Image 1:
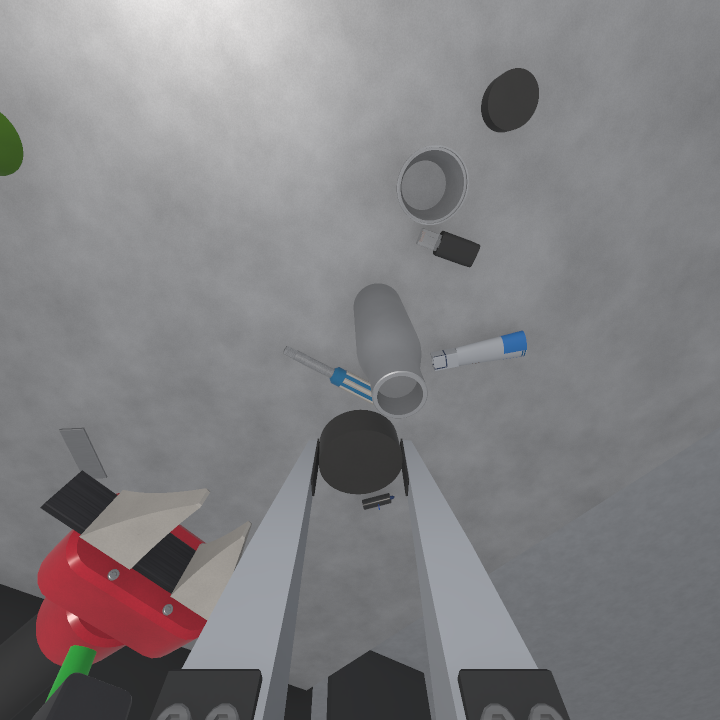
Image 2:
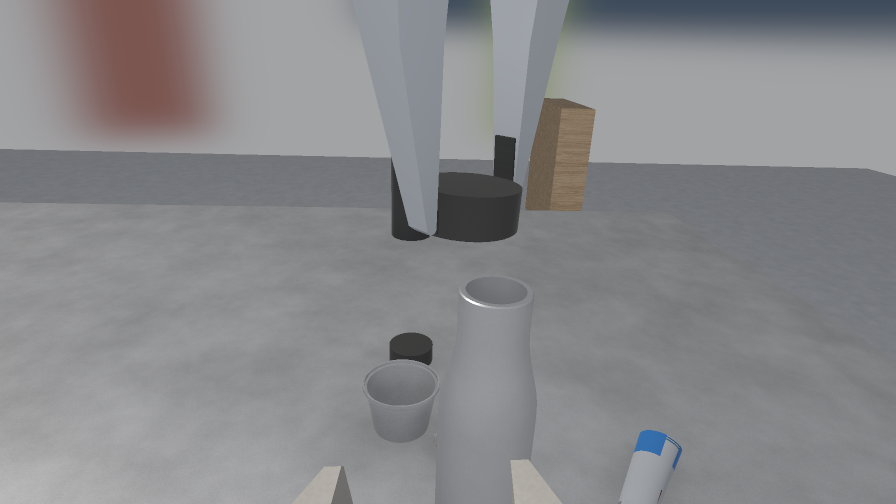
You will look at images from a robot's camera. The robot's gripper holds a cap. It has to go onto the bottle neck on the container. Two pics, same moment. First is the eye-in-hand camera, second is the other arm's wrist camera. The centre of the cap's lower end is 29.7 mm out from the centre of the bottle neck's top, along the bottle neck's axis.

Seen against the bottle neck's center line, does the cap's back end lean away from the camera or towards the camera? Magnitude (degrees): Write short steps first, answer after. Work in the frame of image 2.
If it were straight, the cap would be seen about 71° from end-on
It's seen about 73° from end-on
Its back end leans 73 - 71 = 2° away from the camera, so its leading end points towards the camera
So: Away, 2 degrees

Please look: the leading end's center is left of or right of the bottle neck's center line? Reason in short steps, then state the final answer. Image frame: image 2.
Leading end at (465, 225), bottle neck at (496, 289)
Gap along the axis ≈ 29.7 mm
Pushed straight on, it lands at (461, 310)
Its miss has a component of 33.8 px left
Scale that way ≈ 2.92 px/mm
Offset = 33.8 / 2.92 = 11.6 mm
So: Left

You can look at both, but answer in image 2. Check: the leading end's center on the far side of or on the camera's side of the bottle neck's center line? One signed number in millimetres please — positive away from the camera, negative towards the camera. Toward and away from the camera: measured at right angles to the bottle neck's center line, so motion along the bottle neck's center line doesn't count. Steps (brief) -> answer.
Image 2: leading end at (465, 225), bottle neck at (496, 289)
Image 1: leading end at (358, 441), bottle neck at (400, 396)
Let g be the gap along the axis, d the offset away from image 2's camera, and s the offset to the right in image 2
s ≈ -11.6 mm
In image 2 it looks 18.8 mm out along the axis: 0.9 g + 0.44 d + 0.02 s = 18.8
In image 1 it looks -20.8 mm across the axis (right is positive): 0.91 d + 0.42 s = -20.8
Solving: g = 29.7 mm, d = -17.5 mm
So: -17.5

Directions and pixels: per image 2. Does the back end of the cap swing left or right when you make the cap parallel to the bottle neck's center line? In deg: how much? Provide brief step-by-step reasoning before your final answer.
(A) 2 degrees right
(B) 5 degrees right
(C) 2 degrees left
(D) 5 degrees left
Leading end at (465, 225)
10 mm back along its center line: (468, 193)
If it were straight, that would be at (467, 193)
The difference has a component of 1.0 px right
At about 3.35 px/mm, that's 1.0 / 3.35 = 0.3 mm
Its back end leans asin(0.3 / 10) = 2° that way, so its leading end points left
So: C
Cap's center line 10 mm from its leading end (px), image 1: (360, 458)
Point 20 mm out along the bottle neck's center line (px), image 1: (406, 421)
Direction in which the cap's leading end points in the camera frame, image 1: [-0.08, -0.45, 0.89]
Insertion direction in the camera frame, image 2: [-0.04, 0.93, 0.38]
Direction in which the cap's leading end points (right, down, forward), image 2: [-0.07, 0.93, 0.35]
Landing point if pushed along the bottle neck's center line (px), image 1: (356, 401)

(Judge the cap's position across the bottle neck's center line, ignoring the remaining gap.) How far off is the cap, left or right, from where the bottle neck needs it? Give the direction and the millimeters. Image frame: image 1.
21.0 mm left
